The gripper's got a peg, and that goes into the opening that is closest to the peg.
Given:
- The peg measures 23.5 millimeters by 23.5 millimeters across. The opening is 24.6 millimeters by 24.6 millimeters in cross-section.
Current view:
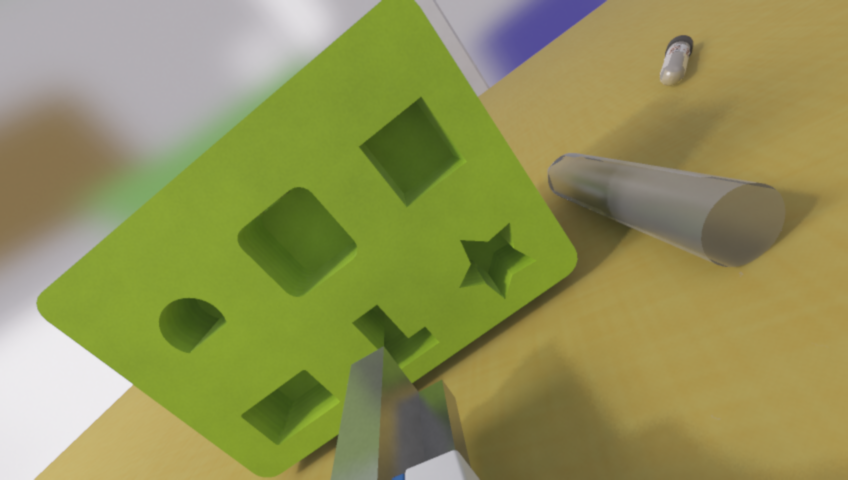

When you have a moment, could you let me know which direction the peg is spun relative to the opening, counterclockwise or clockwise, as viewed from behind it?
Clockwise

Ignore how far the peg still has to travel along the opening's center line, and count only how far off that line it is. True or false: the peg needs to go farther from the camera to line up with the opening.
True

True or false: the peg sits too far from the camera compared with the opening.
False

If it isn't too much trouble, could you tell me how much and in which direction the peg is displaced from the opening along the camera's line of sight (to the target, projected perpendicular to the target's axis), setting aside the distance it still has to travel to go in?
4.1 mm toward the camera

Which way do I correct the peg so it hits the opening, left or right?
left
